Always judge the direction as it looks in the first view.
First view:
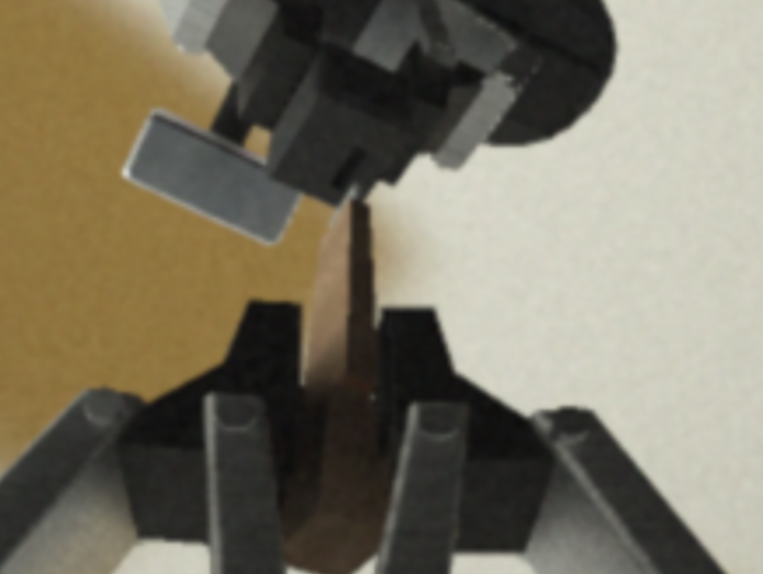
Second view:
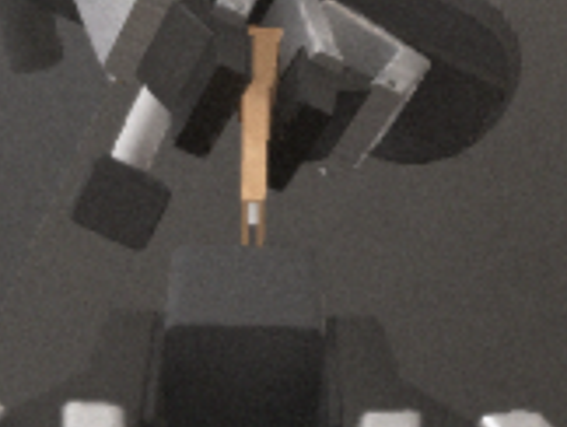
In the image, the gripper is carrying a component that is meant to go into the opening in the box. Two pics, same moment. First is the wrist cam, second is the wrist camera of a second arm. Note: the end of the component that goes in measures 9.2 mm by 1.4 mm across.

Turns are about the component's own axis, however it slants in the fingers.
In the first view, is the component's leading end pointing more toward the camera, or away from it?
Away
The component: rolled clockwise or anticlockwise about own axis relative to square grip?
Clockwise
